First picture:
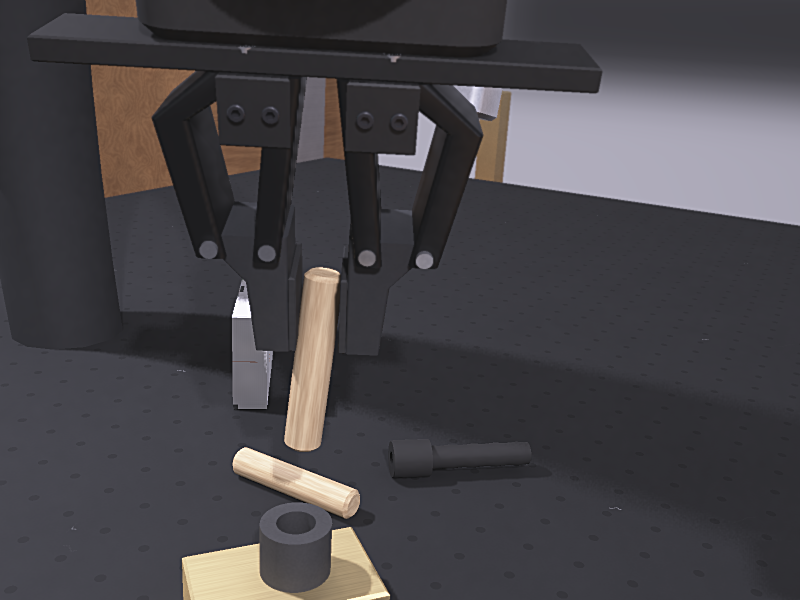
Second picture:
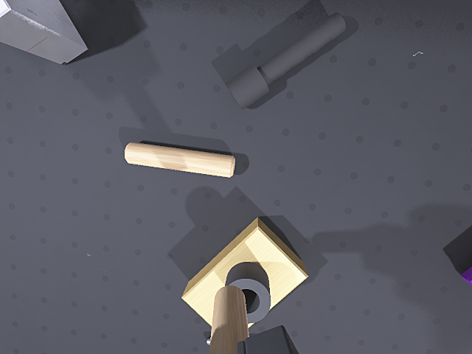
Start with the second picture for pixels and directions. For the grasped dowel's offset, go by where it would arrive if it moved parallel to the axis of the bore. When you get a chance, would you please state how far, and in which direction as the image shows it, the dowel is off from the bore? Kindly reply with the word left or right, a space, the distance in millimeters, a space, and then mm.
left 7 mm

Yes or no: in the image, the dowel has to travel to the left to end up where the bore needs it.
No

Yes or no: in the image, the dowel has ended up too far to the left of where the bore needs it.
Yes

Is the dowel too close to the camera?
Yes.

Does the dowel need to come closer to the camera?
No.

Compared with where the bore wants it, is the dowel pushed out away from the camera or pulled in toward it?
Pulled in

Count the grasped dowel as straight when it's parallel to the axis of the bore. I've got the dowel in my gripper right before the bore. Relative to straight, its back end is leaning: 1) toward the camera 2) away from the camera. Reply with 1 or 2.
1

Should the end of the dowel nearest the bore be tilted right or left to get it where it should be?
right

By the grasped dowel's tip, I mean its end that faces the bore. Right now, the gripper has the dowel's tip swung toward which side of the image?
Left

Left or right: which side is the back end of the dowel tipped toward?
Right
